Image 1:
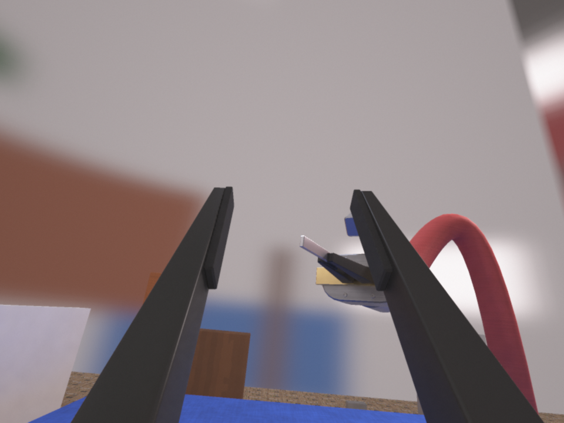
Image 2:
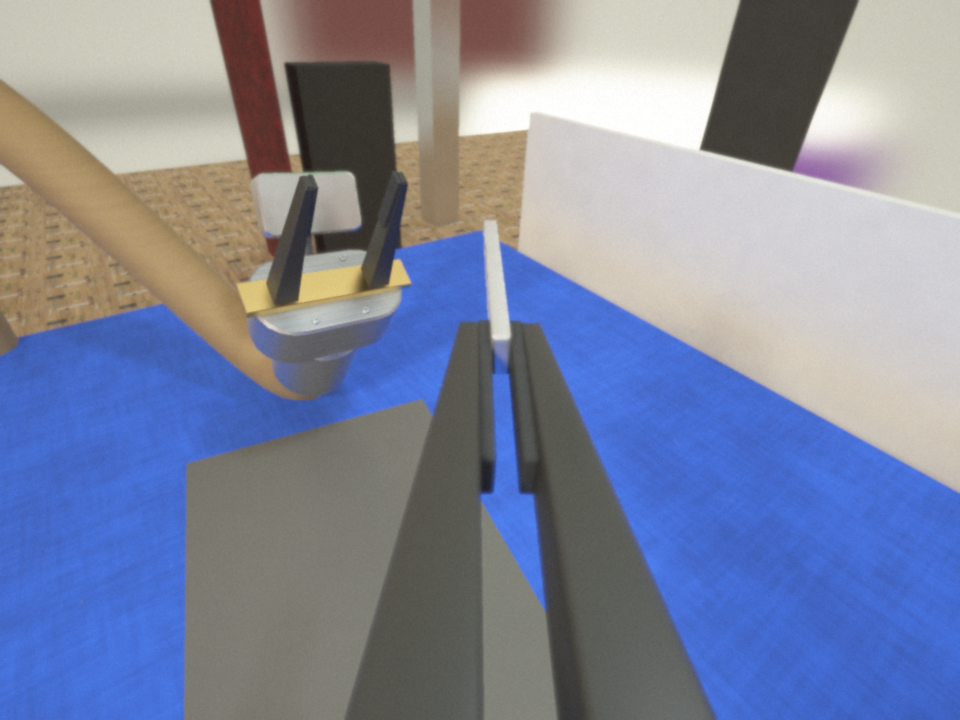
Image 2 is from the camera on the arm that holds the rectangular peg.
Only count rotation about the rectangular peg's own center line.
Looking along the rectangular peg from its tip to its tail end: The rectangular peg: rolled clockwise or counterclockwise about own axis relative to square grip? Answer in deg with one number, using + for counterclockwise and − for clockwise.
-2.8
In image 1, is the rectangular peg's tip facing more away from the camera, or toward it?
Toward
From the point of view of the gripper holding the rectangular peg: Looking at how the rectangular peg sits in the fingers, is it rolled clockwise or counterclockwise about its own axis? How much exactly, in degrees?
Counterclockwise, 2.8°
